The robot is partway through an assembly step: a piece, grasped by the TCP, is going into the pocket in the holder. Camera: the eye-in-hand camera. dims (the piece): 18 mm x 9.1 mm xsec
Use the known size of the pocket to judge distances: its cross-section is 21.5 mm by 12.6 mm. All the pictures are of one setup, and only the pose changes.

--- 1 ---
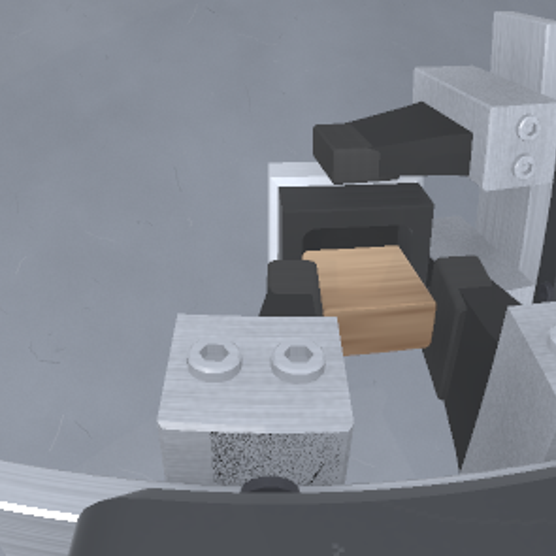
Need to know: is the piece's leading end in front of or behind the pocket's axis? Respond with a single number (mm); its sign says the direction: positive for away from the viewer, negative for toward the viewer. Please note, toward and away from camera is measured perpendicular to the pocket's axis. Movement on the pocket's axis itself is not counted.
-1.6
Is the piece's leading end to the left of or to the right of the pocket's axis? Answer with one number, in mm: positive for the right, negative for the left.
-2.0
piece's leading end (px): (350, 269)
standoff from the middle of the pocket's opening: 6.7 mm

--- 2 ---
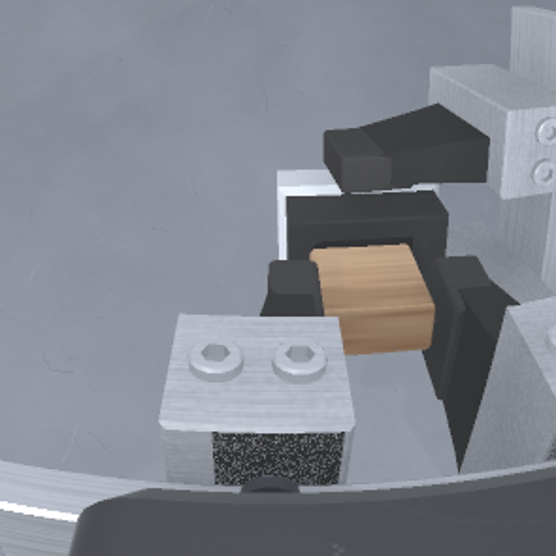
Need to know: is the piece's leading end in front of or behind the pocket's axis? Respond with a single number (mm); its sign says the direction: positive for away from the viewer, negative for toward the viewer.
-1.0
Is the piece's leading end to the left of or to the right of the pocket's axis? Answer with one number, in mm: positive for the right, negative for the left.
-1.4
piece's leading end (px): (359, 267)
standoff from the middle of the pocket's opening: 0.2 mm

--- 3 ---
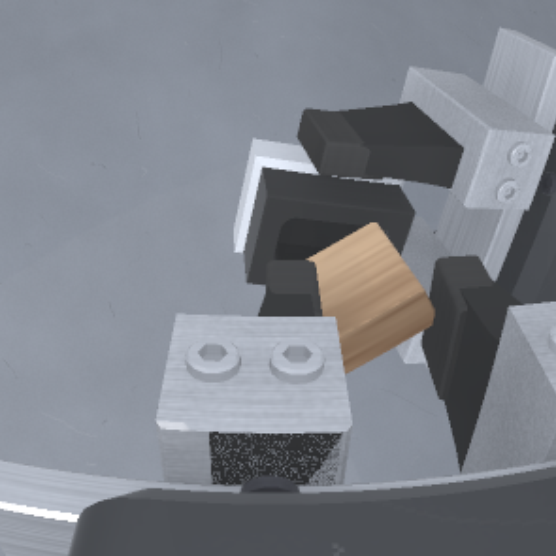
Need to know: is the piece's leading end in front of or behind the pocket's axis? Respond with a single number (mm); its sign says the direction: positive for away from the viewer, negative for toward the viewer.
-2.3
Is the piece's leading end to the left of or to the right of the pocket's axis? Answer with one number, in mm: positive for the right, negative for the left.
+1.0
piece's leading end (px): (340, 261)
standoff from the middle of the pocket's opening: 7.5 mm

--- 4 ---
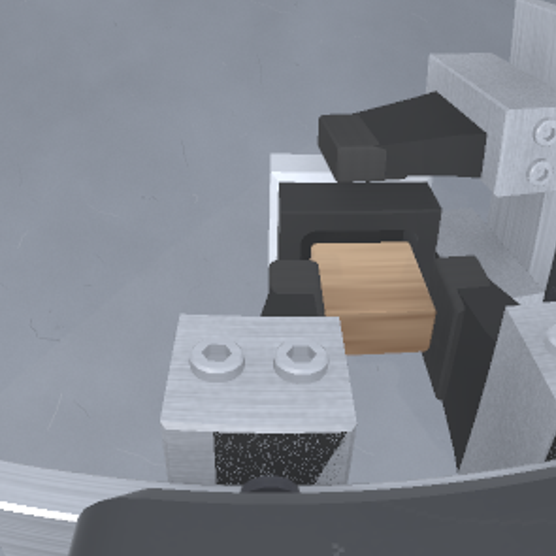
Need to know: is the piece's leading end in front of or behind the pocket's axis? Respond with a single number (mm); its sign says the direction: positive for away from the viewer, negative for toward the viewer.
0.0
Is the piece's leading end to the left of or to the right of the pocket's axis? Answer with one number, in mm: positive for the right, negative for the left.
0.0
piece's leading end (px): (359, 263)
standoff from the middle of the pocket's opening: 1.1 mm

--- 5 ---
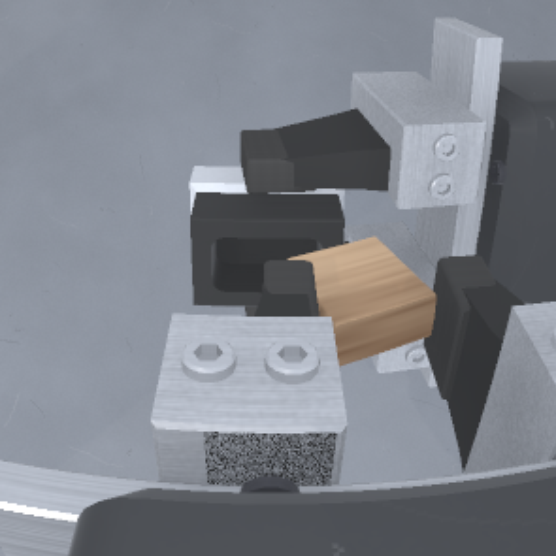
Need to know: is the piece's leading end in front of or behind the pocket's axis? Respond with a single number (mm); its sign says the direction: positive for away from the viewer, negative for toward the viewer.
-3.4
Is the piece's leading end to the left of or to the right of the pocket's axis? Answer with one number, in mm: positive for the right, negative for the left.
+12.2
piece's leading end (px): (332, 267)
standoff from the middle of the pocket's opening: 8.3 mm
